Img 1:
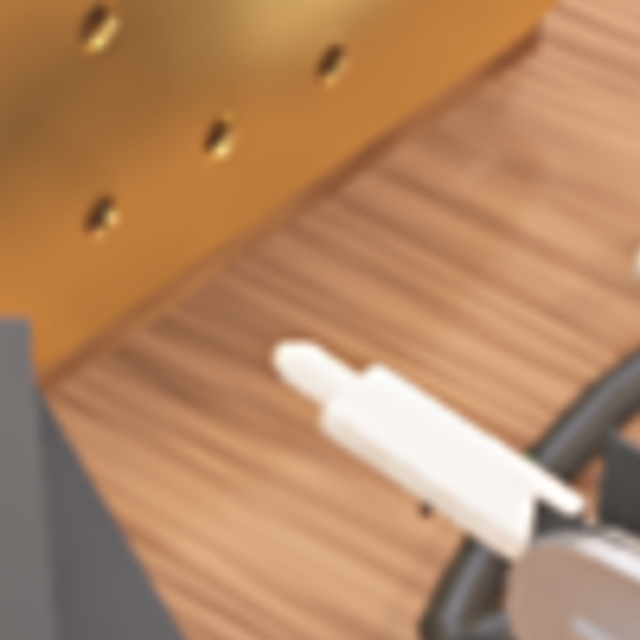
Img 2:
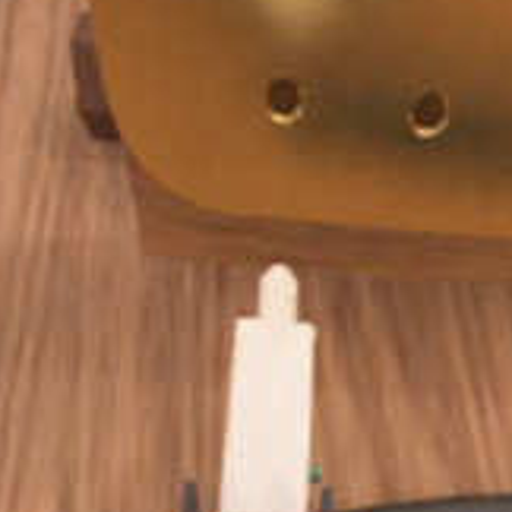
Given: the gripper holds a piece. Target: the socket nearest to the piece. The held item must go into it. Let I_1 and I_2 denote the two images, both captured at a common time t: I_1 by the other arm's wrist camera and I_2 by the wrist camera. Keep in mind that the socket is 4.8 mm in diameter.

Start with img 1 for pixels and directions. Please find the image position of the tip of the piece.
(283,353)

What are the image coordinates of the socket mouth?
(100,215)

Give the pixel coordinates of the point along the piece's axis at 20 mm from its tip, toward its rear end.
(425,448)

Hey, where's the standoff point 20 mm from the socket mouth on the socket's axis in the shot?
(231,296)

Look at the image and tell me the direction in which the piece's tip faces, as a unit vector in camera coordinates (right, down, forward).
[-0.70, -0.49, 0.52]

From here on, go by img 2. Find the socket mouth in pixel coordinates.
(283,100)

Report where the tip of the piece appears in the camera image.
(279,273)

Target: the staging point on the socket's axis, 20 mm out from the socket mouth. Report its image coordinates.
(276,200)

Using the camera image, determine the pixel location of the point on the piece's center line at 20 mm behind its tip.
(270,405)

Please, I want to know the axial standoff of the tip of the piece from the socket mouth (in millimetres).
27

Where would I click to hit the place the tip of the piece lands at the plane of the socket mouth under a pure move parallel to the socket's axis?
(287,134)

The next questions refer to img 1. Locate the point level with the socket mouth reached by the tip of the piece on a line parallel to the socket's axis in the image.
(105,242)

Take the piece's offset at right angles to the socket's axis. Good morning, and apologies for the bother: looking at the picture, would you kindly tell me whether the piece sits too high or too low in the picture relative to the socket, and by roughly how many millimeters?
Too low, by 2 mm

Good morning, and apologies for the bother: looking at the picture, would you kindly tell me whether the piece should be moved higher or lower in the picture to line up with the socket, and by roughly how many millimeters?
Higher, by 2 mm

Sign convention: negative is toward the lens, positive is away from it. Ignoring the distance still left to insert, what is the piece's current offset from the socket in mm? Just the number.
4

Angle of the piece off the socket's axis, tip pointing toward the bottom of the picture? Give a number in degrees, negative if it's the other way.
-2

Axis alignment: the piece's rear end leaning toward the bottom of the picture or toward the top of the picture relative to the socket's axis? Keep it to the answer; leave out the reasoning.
Down

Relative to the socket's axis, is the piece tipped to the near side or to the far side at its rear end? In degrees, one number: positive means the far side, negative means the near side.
1

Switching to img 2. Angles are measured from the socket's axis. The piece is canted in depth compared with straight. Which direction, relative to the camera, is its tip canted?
Toward the camera

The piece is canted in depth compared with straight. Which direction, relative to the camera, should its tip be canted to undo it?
Away from the camera
